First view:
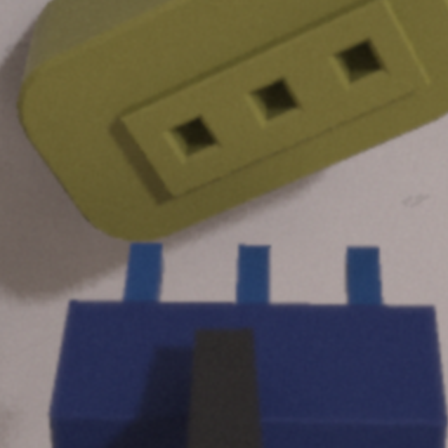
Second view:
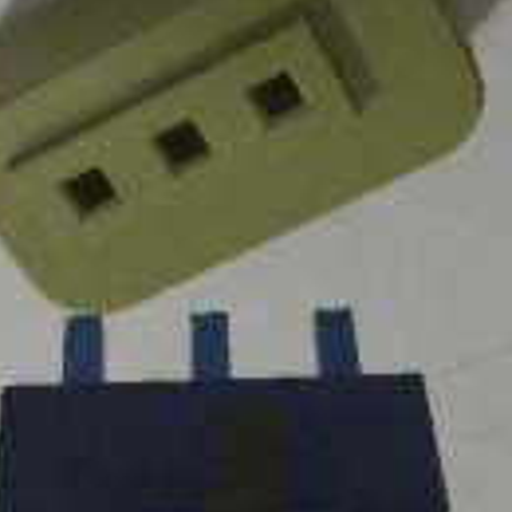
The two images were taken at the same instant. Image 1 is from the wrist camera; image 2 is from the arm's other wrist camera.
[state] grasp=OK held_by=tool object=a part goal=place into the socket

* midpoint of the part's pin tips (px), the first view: (254,258)
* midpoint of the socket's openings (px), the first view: (273,103)
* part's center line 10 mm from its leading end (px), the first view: (252,311)
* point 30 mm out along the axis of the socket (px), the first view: (273,238)
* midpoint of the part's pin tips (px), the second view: (208,327)
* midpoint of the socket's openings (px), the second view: (183,146)
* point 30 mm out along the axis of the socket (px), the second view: (186,293)
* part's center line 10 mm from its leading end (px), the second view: (211,389)
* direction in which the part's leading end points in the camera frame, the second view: [-0.04, -0.60, 0.80]
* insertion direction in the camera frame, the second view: [-0.03, -0.59, 0.81]
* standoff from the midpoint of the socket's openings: 34.9 mm
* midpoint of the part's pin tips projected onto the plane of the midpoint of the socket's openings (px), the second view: (202,151)
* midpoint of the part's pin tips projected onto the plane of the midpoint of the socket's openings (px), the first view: (257,98)
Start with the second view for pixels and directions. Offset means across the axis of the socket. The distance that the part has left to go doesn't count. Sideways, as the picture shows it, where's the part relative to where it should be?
Too far right
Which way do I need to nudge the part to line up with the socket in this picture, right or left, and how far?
Left, 2.1 mm
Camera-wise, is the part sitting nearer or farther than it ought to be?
farther
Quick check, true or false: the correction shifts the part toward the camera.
True
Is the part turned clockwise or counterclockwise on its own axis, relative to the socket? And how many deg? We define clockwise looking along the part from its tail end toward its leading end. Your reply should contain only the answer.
clockwise, 28°
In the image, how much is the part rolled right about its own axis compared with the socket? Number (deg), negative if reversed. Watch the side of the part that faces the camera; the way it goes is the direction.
28
